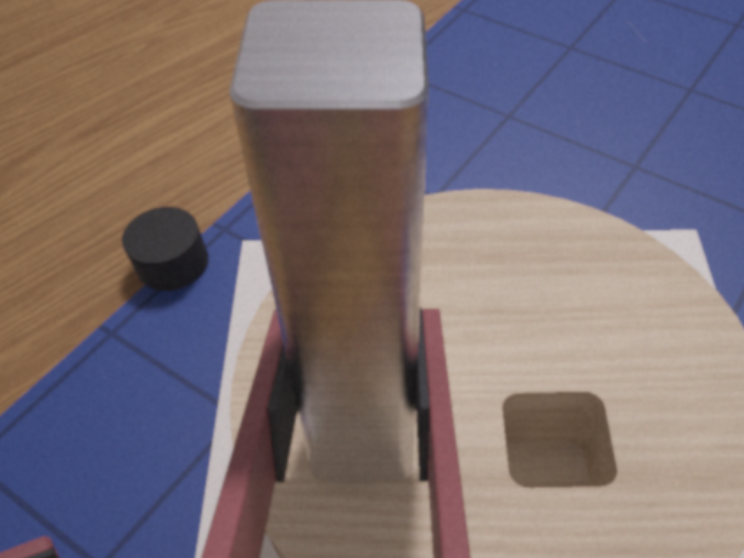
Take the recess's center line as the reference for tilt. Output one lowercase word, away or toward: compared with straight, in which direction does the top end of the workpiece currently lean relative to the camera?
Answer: away
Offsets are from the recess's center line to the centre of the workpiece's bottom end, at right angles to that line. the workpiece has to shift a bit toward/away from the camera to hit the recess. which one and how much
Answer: away, 5.8 mm
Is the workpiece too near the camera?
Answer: Yes
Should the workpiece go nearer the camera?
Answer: No
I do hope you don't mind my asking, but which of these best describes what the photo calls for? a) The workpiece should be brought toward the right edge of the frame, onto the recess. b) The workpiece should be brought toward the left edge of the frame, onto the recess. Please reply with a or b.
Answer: a
